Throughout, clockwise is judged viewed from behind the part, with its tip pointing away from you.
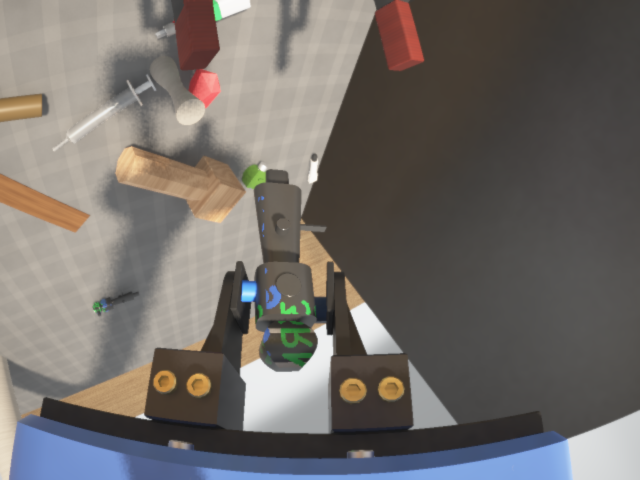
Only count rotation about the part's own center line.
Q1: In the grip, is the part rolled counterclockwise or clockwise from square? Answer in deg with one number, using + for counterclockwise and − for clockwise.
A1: -15

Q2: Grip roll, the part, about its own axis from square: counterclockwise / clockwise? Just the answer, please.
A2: clockwise

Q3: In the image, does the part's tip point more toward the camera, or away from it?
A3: away
